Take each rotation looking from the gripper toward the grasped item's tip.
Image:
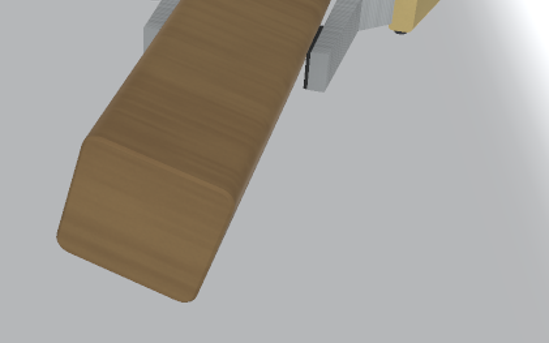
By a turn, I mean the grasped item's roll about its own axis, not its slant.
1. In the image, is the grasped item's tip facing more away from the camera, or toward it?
toward
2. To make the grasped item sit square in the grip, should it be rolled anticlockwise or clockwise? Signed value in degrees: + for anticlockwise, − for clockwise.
-16
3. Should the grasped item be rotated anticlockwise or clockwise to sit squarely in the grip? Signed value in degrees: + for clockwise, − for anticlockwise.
16
